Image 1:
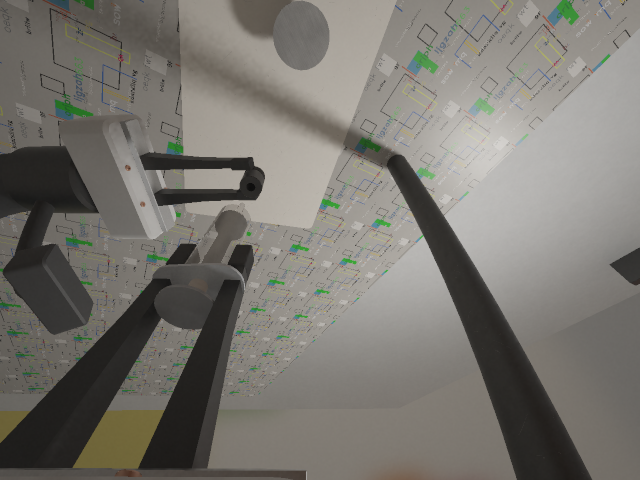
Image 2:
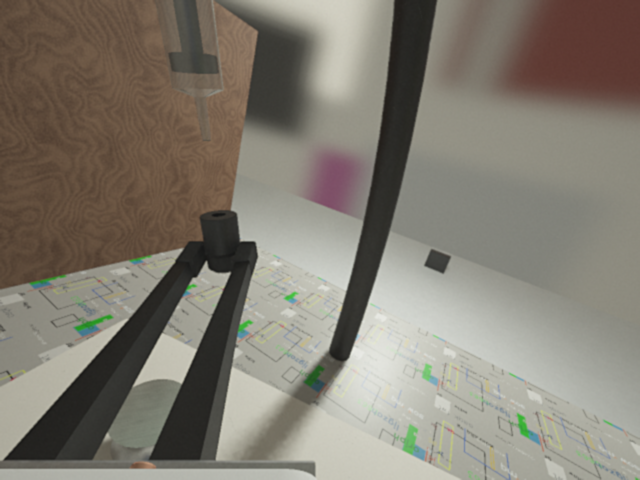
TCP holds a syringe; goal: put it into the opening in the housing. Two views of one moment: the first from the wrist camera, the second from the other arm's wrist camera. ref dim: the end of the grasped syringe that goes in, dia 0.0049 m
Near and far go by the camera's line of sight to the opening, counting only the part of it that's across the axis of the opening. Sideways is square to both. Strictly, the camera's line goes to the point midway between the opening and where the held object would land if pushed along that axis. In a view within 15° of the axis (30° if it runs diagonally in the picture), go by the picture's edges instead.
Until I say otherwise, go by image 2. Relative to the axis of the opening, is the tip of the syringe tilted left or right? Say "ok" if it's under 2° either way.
ok
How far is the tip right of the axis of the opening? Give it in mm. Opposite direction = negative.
-1
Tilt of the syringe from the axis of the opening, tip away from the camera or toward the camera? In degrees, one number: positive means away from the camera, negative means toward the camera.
+5
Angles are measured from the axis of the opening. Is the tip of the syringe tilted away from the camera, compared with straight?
Yes
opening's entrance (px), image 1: (250, 187)
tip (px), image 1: (242, 204)
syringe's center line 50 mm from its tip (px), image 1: (222, 241)
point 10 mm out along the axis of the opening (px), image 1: (249, 191)
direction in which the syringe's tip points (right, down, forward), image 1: [-0.01, -0.53, 0.85]
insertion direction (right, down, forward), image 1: [-0.09, -0.51, 0.85]
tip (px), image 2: (206, 140)
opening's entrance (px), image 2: (218, 214)
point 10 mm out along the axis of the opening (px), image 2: (215, 196)
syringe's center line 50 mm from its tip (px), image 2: (185, 5)
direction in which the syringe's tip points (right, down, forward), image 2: [-0.02, 0.89, 0.45]
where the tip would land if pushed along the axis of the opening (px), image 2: (217, 215)
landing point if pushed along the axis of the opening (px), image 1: (249, 187)
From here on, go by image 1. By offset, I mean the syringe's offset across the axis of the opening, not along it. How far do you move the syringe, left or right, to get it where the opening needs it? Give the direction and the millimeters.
1 mm right
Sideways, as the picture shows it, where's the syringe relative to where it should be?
Too far left
